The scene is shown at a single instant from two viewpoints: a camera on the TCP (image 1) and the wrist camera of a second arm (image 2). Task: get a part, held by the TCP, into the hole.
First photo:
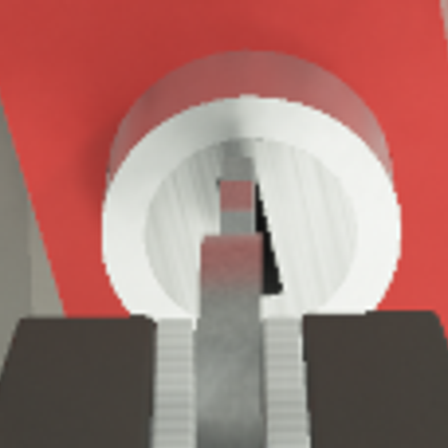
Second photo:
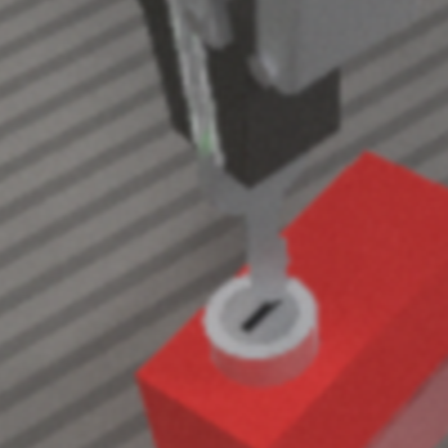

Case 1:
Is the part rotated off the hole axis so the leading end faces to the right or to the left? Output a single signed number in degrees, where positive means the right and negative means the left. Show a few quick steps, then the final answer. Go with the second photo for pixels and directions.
Leading end at (275, 295)
20 mm back along its center line: (265, 219)
If it were straight, that would be at (264, 220)
The difference has a component of 0.8 px to the right
At about 5.68 px/mm, that's 0.8 / 5.68 = 0.1 mm
Its rear end leans asin(0.1 / 20) = 0° that way
Answer: 0
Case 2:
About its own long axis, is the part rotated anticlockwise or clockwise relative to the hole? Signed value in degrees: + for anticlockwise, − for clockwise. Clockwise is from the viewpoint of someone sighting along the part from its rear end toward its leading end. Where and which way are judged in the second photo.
-12
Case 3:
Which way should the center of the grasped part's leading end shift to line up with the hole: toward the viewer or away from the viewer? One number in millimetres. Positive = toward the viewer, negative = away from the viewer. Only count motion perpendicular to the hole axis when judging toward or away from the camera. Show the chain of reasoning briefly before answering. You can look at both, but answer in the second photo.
The second photo: leading end at (275, 295), hole at (259, 314)
The first photo: leading end at (239, 183), hole at (250, 236)
Let g be the gap along the axis, d the offset away from the second photo's camera, and s the offset to the right in the second photo
s ≈ 3.5 mm
In the second photo it looks 3.0 mm out along the axis: 0.65 g + 0.76 d - 0.01 s = 3.0
In the first photo it looks -3.7 mm out along the axis: 0.43 g - 0.49 d - 0.76 s = -3.7
Solving: g = 1.1 mm, d = 3.1 mm
Answer: 3.1
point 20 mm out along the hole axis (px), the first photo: (254, 377)
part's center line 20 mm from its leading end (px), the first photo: (236, 314)
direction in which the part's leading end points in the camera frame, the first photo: [0.00, -0.48, 0.88]
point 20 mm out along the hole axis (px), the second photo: (248, 240)
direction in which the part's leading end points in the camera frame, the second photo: [0.14, 0.62, 0.78]
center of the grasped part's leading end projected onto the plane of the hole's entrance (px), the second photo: (276, 299)
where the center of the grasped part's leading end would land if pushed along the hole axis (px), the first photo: (239, 176)
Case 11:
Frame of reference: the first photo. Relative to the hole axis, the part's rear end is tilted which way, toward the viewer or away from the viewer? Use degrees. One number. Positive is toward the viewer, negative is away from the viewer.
1
